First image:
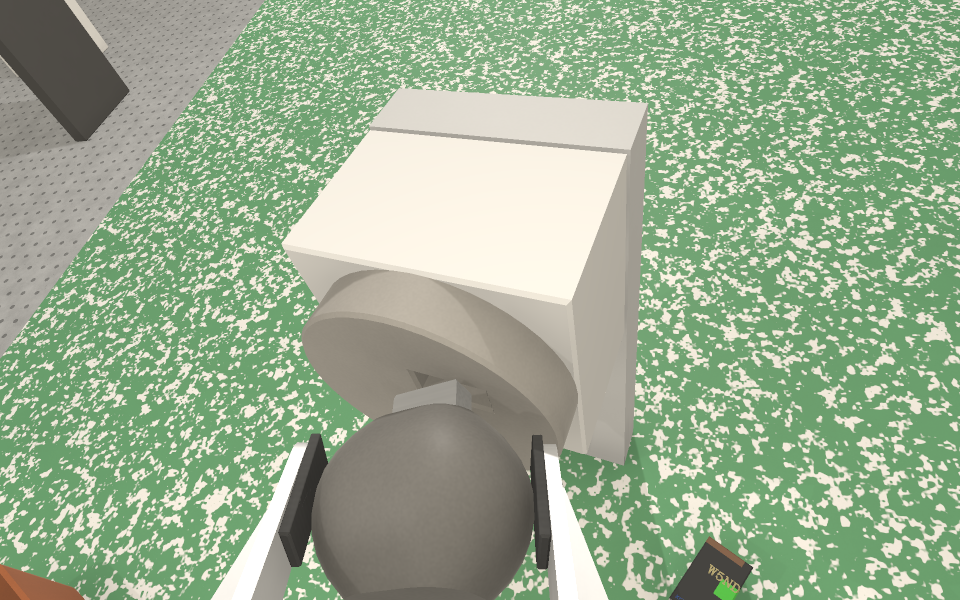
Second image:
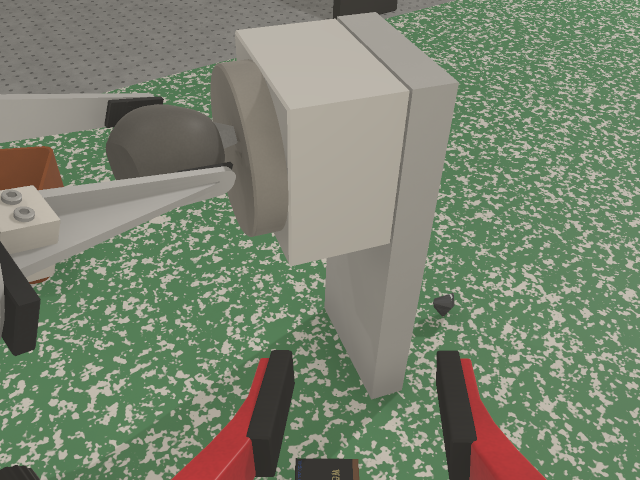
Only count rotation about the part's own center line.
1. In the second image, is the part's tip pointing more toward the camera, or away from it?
Away
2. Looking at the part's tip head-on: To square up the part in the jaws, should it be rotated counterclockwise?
Yes
